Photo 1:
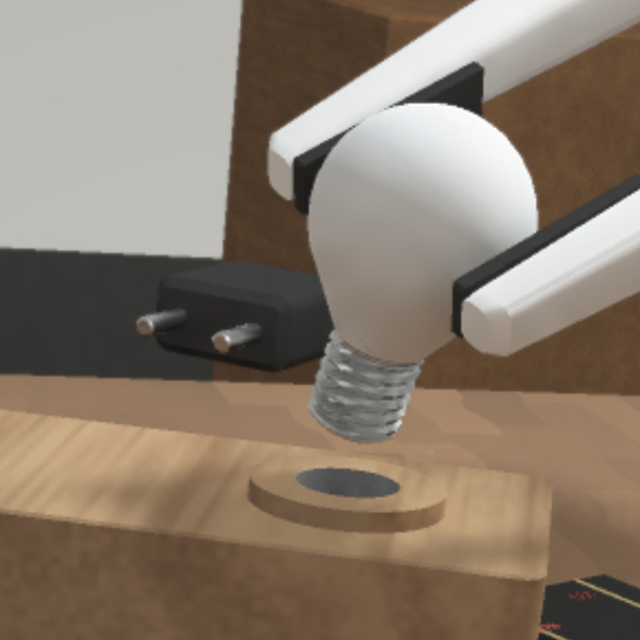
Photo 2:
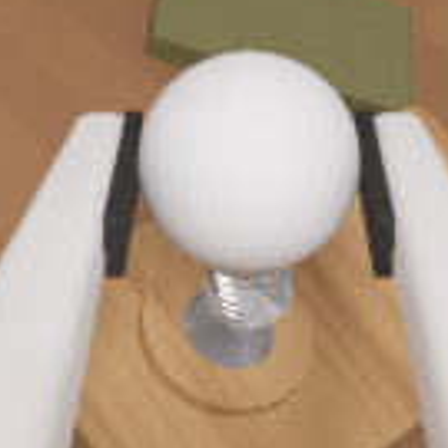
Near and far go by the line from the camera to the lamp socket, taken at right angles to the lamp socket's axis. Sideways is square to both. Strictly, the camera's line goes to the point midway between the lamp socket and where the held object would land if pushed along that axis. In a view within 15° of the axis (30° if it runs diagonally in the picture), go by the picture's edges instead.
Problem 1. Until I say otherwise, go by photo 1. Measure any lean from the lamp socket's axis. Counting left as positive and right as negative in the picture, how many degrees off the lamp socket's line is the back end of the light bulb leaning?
-12°

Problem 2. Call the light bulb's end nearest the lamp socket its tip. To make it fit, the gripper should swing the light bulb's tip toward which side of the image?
Right

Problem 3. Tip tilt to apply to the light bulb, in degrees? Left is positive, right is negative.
-12°

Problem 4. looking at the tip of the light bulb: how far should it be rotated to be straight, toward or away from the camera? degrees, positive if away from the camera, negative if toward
-15°

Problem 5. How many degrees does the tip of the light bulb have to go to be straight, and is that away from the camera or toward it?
15°, toward the camera

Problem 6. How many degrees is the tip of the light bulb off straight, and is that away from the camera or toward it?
15°, away from the camera
